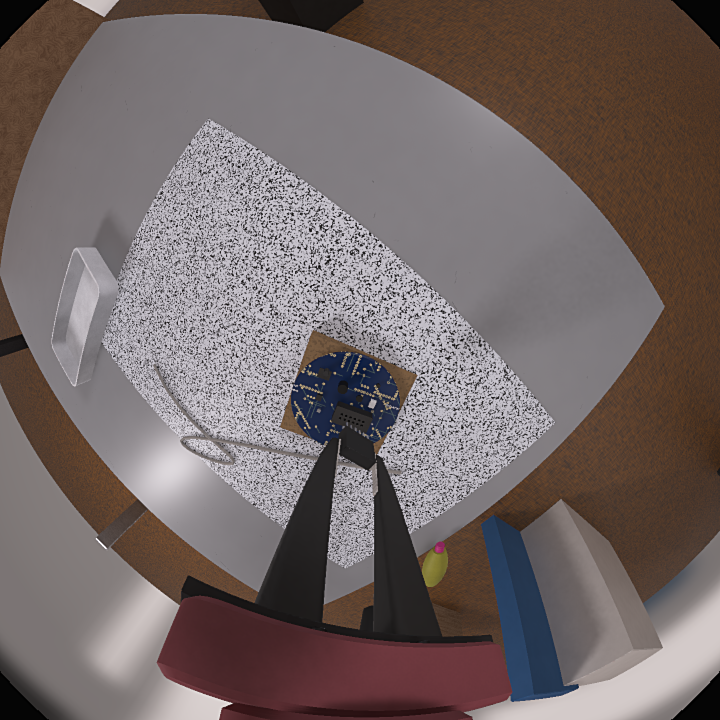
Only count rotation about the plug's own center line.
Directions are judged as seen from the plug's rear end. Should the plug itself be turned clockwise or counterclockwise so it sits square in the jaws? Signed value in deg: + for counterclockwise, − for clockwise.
11.3
